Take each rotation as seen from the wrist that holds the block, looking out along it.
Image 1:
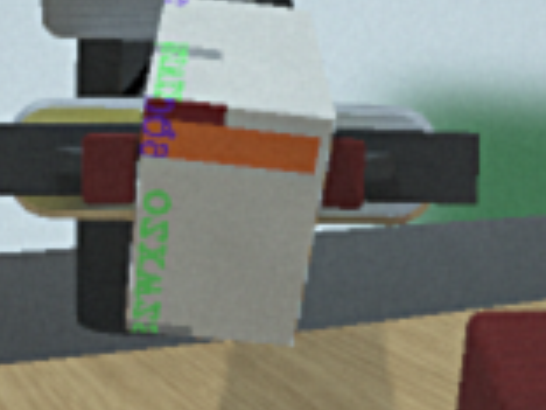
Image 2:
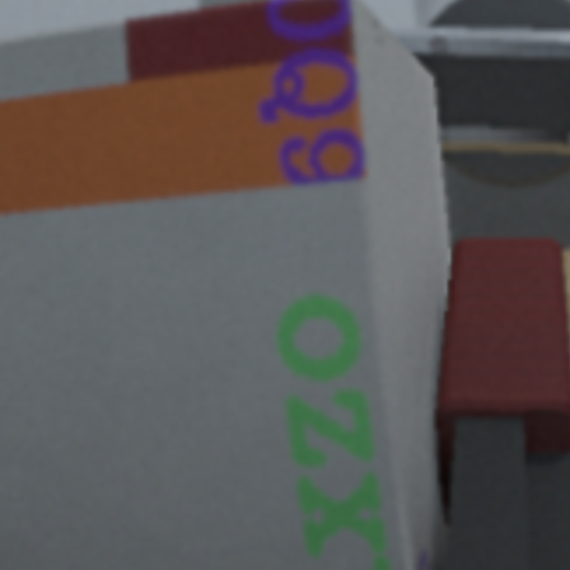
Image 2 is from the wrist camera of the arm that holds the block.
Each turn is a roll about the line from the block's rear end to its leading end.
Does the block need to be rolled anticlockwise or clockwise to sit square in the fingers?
Clockwise
